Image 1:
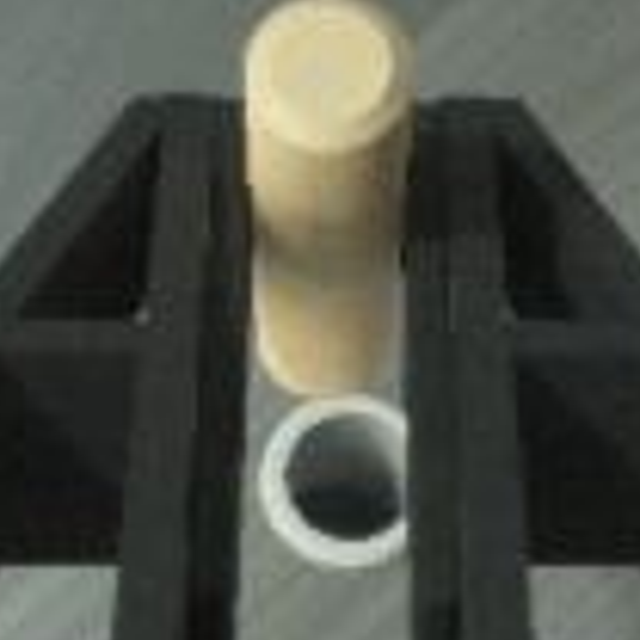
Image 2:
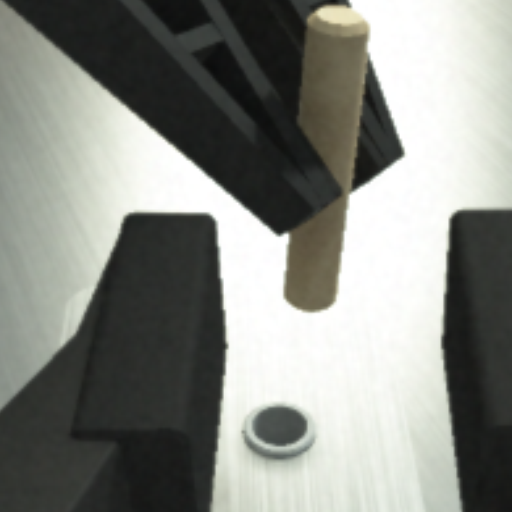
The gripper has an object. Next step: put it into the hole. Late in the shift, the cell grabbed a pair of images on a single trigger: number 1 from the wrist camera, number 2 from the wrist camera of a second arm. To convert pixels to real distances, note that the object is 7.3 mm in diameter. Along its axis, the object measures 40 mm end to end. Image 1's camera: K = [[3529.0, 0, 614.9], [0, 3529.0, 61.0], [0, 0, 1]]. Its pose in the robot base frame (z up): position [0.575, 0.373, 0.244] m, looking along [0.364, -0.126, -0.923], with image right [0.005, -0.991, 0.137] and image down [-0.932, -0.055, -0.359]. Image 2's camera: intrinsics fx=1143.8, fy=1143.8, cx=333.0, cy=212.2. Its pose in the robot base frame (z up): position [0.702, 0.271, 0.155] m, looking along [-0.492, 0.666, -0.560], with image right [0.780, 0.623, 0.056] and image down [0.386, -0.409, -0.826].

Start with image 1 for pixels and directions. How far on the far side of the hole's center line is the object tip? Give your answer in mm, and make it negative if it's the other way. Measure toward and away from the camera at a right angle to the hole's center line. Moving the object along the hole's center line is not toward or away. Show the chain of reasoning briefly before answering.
Image 1: leading end at (326, 339), hole at (350, 476)
Image 2: leading end at (309, 301), hole at (279, 425)
Let g be the gap along the axis, d the offset away from image 1's camera, and s the offset to the right in image 1
s ≈ -3.1 mm
In image 1 it looks 6.7 mm out along the axis: 0.26 g + 0.97 d + 0.03 s = 6.7
In image 2 it looks 16.2 mm out along the axis: 0.71 g - 0.54 d - 0.45 s = 16.2
Solving: g = 21.7 mm, d = 1.2 mm
So: 1.2
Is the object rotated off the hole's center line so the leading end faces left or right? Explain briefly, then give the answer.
Leading end at (326, 339)
30 mm back along its center line: (328, 144)
If it were straight, that would be at (366, 151)
The difference has a component of 38.6 px left
At about 21.92 px/mm, that's 38.6 / 21.92 = 1.8 mm
Its upper end leans asin(1.8 / 30) = 3° that way, so its leading end points right
So: Right
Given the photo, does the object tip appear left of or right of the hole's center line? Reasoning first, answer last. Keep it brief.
Leading end at (326, 339), hole at (350, 476)
Gap along the axis ≈ 21.7 mm
Pushed straight in, it lands at (304, 444)
Its miss has a component of 53.0 px left
Scale that way ≈ 16.91 px/mm
Offset = 53.0 / 16.91 = 3.1 mm
So: Left
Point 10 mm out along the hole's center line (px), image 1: (362, 432)
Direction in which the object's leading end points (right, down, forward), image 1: [-0.08, 0.37, 0.93]
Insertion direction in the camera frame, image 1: [-0.14, 0.36, 0.92]
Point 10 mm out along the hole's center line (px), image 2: (281, 372)
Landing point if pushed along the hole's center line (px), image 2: (302, 421)
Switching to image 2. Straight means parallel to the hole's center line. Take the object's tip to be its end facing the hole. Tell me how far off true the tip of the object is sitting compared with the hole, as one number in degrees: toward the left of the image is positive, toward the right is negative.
2°
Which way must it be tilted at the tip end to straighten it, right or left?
right
